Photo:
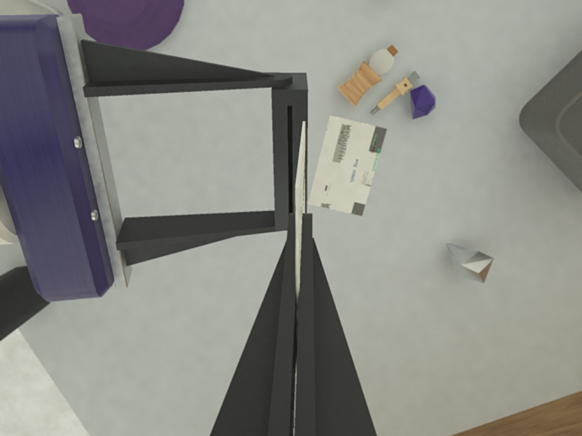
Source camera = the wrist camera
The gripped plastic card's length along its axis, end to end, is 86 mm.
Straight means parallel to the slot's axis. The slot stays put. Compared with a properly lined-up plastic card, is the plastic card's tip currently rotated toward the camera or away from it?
The tip is rotated 7° away from the camera.
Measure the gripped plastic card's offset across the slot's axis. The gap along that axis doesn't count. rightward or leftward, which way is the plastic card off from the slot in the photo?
rightward
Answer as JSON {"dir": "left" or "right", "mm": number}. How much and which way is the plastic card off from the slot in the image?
{"dir": "right", "mm": 6}
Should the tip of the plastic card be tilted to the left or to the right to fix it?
The tip should be tilted to the left.
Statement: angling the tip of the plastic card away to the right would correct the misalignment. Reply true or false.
false
